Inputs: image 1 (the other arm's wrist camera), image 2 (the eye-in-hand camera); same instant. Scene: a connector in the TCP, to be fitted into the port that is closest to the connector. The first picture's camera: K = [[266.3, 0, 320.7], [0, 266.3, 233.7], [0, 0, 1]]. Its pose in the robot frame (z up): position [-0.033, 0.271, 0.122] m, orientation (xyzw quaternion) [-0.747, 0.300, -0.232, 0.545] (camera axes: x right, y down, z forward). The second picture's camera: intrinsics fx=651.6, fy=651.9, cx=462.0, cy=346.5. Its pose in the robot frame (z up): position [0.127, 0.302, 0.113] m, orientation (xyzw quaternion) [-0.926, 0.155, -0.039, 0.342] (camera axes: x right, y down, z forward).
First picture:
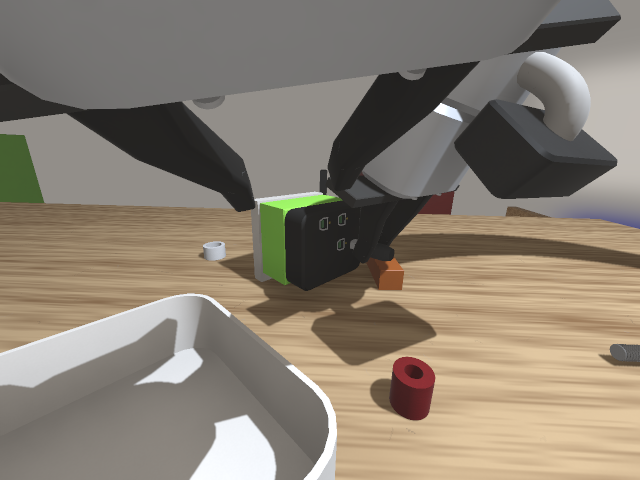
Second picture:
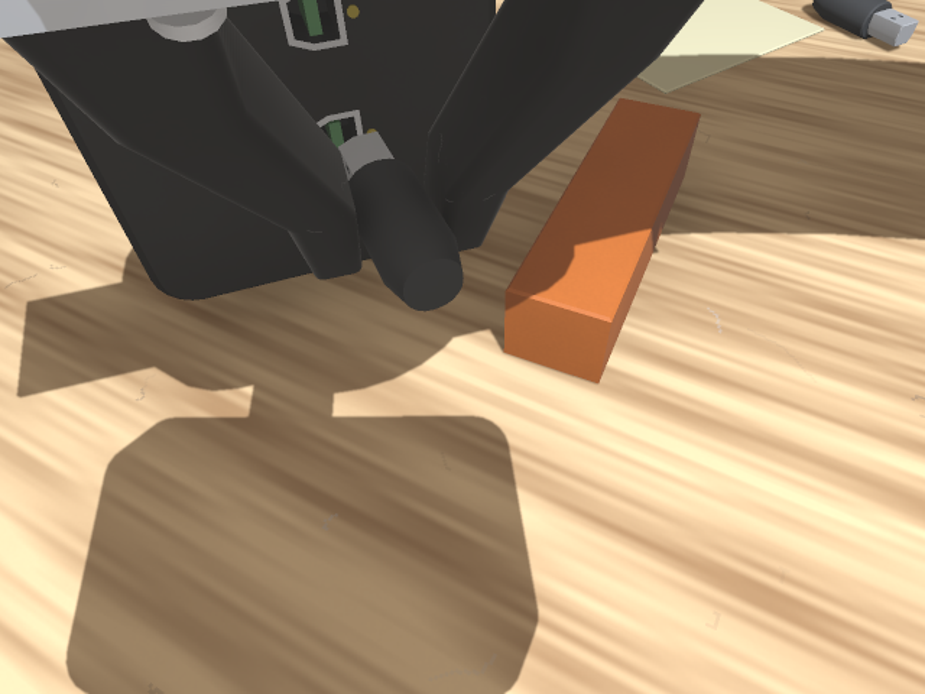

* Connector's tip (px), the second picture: (360,155)
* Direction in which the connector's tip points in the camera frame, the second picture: [-0.39, -0.69, 0.61]
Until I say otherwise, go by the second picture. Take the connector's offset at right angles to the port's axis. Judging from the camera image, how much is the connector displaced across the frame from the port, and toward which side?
2.8 mm toward the right
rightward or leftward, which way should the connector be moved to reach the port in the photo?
leftward
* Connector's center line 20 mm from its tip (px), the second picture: (396,219)
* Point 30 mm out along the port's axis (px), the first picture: (368,254)
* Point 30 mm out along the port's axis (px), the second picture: (373,235)
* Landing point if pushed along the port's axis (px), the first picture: (342,241)
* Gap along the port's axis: 11.1 mm
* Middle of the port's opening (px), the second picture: (338,140)
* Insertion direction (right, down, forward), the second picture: [-0.31, -0.72, 0.62]
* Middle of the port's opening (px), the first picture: (340,244)
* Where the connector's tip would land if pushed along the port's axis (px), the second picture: (347,123)
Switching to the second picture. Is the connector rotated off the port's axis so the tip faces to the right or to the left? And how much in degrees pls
4° left
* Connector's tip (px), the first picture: (352,244)
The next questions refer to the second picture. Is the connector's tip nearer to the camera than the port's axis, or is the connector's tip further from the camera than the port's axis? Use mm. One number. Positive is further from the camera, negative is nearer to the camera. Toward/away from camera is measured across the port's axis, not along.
-2.5
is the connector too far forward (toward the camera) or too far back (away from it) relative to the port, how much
too far forward, 2.5 mm
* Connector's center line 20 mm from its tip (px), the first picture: (372,249)
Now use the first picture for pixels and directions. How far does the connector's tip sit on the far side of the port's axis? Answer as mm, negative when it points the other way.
0.9
